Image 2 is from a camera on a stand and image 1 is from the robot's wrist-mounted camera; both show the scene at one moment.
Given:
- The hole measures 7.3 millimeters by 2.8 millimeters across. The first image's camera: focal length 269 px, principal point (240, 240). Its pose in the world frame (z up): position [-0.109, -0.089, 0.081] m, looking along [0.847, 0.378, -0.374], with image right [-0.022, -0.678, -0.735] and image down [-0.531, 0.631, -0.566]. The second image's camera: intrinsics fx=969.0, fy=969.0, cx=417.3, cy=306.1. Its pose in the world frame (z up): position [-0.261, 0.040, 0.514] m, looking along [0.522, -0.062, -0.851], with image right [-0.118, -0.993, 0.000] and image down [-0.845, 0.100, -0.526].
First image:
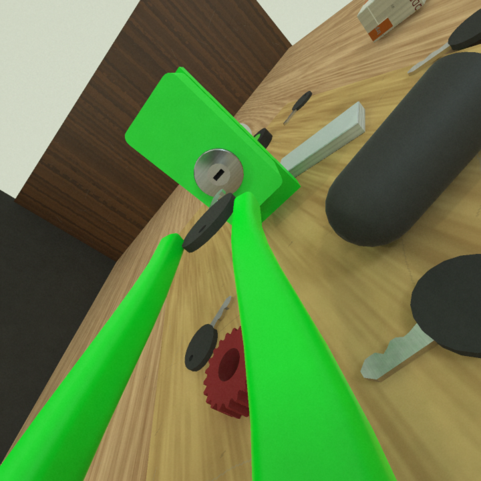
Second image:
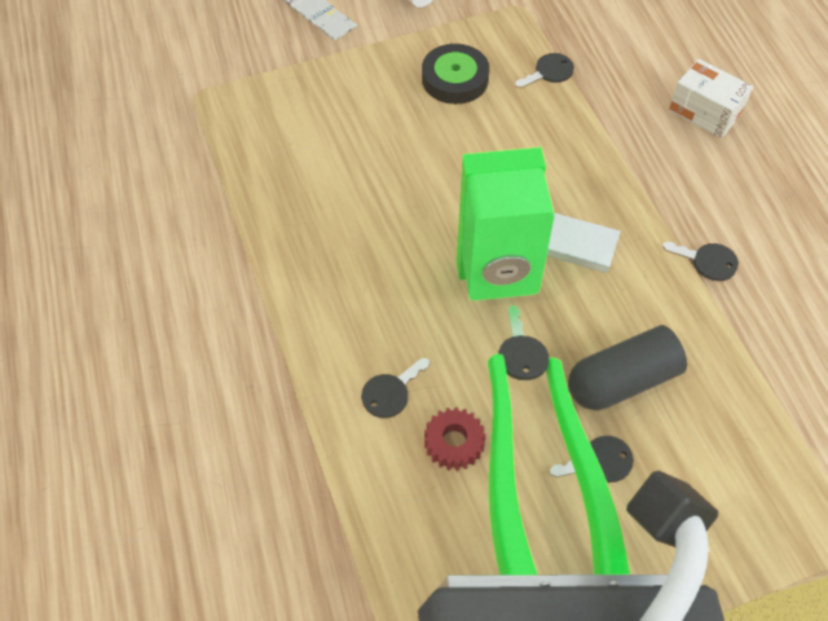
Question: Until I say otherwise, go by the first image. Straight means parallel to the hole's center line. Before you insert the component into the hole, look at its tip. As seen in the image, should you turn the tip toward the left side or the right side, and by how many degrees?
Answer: The left side, 5 degrees
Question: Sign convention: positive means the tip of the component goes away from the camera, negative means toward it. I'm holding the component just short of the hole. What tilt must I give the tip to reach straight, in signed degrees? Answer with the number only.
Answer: -3
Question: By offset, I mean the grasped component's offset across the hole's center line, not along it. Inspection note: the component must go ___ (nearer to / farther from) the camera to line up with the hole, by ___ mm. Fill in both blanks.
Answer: Nearer to, 1.5 mm
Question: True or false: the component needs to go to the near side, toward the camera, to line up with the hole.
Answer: True
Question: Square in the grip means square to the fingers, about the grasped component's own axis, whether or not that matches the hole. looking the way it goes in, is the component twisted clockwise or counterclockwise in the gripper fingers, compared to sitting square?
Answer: counterclockwise
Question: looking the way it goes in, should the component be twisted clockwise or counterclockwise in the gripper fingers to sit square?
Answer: clockwise
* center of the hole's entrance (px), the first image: (218, 174)
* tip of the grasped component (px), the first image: (220, 192)
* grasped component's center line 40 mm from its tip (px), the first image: (207, 228)
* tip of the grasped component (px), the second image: (512, 306)
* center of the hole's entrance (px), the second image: (506, 271)
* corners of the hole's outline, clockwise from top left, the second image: (500, 271), (513, 269), (513, 272), (500, 273)
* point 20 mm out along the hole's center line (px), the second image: (512, 301)
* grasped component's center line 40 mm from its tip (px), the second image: (525, 365)
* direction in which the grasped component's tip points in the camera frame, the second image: [-0.11, -0.79, 0.60]
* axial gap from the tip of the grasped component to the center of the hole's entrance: 21.7 mm
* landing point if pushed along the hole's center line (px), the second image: (506, 274)
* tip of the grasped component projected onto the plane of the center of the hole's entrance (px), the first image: (222, 177)
